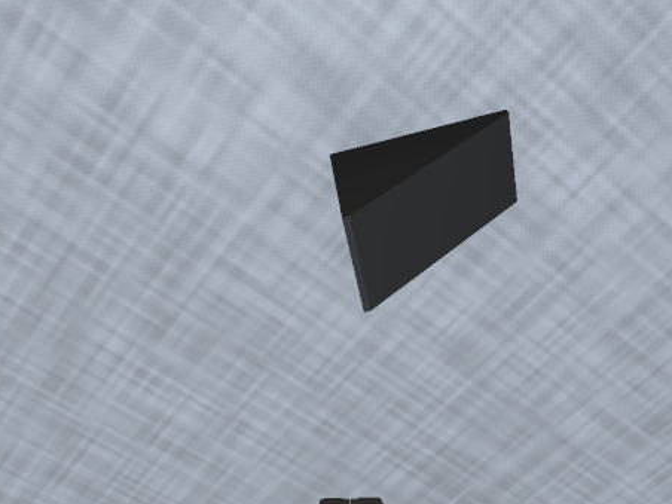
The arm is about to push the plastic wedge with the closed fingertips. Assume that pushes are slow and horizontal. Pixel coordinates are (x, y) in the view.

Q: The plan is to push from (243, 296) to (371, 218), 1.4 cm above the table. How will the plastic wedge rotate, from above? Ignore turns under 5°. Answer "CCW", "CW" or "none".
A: none
